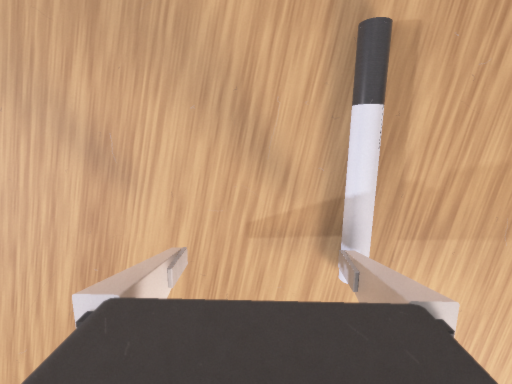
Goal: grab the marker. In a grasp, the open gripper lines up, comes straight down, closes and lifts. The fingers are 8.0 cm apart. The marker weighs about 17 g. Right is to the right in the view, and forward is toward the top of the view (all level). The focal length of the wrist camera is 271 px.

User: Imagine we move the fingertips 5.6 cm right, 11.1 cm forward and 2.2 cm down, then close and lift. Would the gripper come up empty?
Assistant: No.

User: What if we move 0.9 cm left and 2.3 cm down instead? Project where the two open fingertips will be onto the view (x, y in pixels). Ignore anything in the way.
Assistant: [182, 240] and [312, 242]

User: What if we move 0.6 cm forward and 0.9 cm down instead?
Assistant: [191, 238] and [334, 240]
